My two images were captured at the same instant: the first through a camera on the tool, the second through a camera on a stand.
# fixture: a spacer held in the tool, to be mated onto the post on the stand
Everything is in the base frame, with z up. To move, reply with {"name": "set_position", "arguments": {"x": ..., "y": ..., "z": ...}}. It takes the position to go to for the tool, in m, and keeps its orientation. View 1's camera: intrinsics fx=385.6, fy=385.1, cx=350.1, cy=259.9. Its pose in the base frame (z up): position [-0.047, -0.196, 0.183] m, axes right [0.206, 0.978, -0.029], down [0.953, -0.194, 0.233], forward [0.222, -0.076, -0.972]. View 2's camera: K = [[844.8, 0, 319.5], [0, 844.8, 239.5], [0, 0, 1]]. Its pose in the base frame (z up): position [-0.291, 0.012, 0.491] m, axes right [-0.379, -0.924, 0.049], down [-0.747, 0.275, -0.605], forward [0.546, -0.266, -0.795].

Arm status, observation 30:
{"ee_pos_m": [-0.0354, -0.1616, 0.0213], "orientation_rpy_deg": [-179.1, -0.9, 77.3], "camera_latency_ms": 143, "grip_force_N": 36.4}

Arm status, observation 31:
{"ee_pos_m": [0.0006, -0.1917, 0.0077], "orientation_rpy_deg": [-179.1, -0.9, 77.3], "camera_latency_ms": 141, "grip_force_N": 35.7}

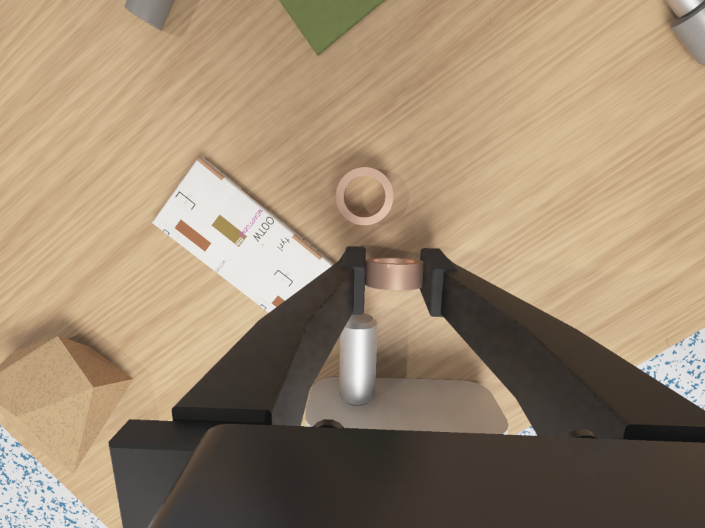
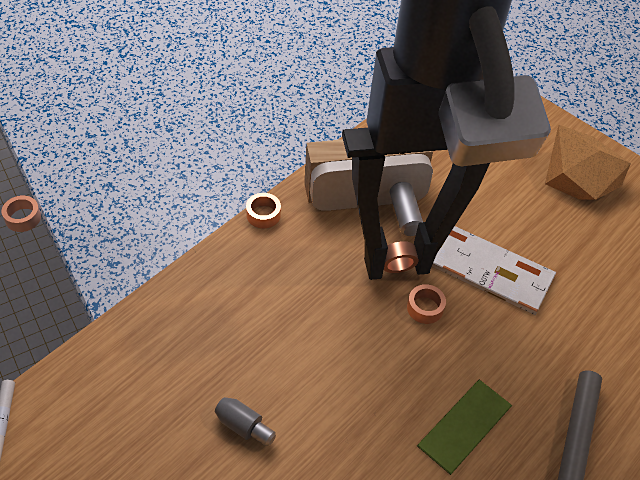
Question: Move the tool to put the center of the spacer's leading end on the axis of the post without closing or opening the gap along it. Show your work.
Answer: Now at [0.0006, -0.1917, 0.0077]
Move by [-0.0033, -0.0147, 0.0002]
x: 0.0006 - 0.0033 = -0.0027
y: -0.1917 - 0.0147 = -0.2064
z: 0.0077 + 0.0002 = 0.0079
=> {"name": "set_position", "arguments": {"x": -0.0027, "y": -0.2064, "z": 0.0079}}
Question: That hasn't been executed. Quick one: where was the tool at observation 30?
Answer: [-0.0354, -0.1616, 0.0213]
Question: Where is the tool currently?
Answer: [0.0006, -0.1917, 0.0077]
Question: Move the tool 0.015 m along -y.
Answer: {"name": "set_position", "arguments": {"x": 0.0006, "y": -0.2067, "z": 0.0077}}
